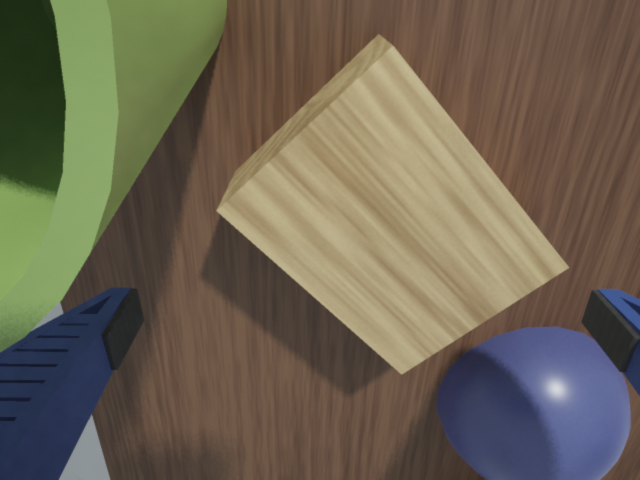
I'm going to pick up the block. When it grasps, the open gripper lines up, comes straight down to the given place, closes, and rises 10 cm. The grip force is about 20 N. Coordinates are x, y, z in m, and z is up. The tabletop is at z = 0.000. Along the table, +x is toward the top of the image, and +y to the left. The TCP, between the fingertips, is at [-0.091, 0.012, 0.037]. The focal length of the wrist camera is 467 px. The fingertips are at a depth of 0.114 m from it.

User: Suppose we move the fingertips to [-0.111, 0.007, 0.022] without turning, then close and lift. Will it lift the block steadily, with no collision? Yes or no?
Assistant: No

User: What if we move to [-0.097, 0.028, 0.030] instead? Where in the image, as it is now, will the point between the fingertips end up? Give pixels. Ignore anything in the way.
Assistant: [300, 308]

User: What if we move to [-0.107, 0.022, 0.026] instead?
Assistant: [323, 327]
